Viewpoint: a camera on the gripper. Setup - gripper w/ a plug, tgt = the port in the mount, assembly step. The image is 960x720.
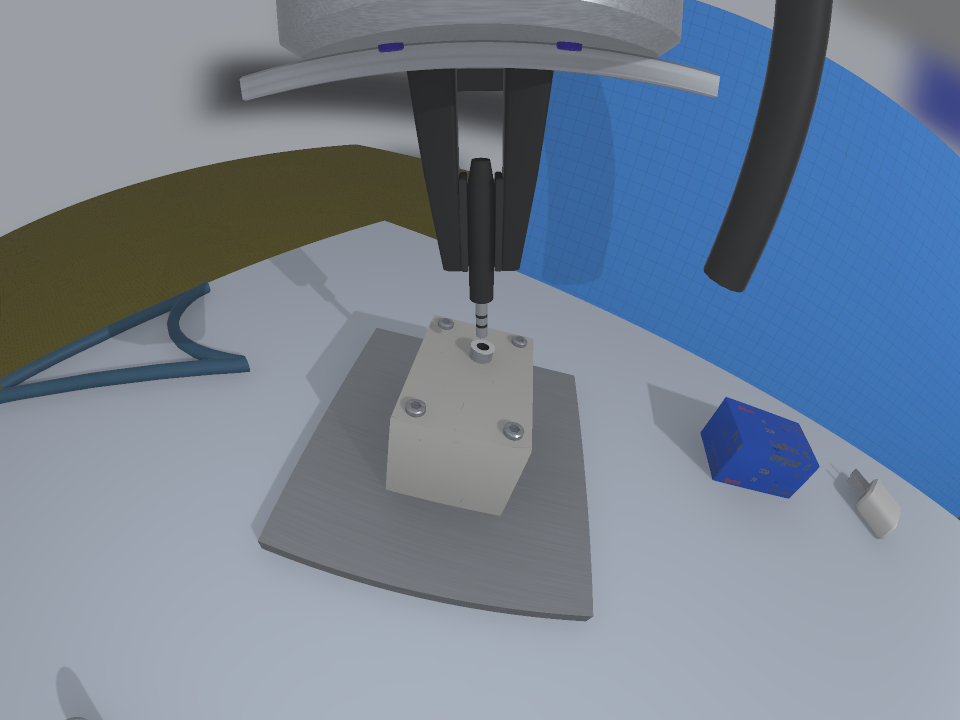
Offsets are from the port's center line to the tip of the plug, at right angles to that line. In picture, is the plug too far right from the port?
No
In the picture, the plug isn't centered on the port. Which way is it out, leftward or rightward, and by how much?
Leftward, 1.2 mm
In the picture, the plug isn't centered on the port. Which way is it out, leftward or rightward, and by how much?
Leftward, 1.2 mm
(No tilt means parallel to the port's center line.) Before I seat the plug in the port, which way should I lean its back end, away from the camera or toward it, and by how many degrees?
Away from the camera, by 7 degrees.
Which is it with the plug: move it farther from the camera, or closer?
Move it farther from the camera, 5.1 mm.
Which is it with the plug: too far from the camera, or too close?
Too close to the camera, 5.1 mm.
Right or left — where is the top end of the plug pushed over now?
It is pushed over to the left.
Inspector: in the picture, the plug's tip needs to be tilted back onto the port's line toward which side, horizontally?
Left
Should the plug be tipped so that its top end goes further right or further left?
right
